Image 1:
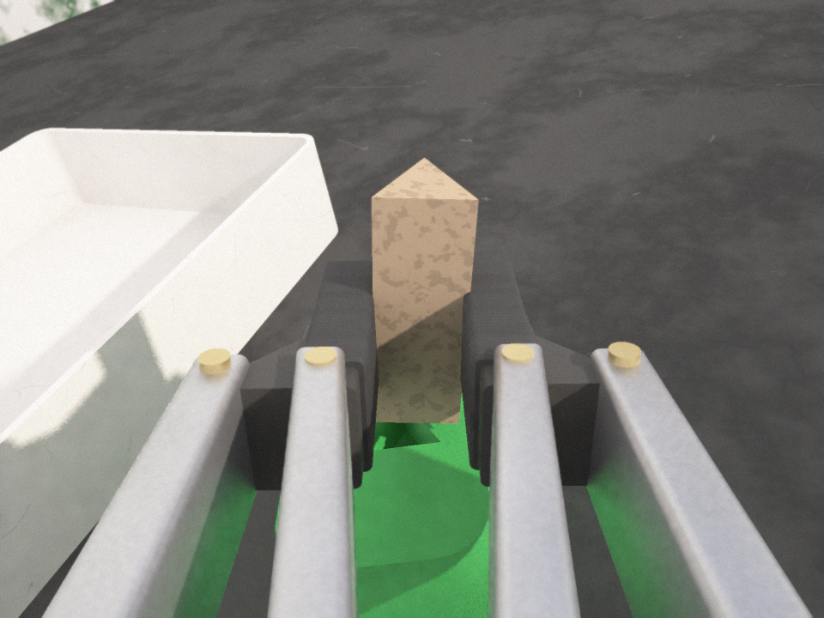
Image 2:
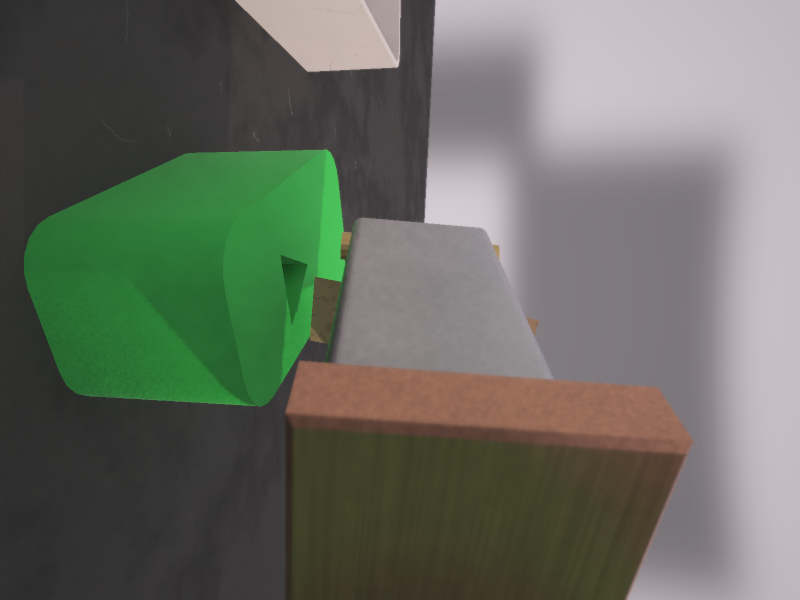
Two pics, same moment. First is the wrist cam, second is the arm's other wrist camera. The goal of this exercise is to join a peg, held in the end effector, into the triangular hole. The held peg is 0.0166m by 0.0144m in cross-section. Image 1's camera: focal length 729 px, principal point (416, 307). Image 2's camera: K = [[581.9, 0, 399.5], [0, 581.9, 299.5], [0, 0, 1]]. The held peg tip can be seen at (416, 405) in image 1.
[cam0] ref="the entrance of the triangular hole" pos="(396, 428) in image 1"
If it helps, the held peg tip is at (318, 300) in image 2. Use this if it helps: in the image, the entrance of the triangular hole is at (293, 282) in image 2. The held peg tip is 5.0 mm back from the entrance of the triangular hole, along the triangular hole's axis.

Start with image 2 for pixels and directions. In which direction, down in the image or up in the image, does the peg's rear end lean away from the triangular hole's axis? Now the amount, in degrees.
10 degrees down

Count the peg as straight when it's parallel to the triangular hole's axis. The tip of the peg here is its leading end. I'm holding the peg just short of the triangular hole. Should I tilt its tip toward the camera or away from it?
Away from the camera.

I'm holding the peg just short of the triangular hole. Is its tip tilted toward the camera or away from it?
Toward the camera.

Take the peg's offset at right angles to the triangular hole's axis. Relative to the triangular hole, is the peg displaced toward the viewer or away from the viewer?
Away from the viewer

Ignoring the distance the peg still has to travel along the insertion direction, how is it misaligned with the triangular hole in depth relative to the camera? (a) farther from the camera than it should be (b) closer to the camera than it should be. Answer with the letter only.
a
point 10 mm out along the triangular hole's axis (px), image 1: (387, 393)
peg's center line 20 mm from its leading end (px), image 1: (419, 328)
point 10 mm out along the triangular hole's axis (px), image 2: (335, 282)
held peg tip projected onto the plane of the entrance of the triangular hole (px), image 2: (297, 299)
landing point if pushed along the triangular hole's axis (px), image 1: (420, 422)

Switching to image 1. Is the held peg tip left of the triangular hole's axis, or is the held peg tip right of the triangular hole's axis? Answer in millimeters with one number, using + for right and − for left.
5.0
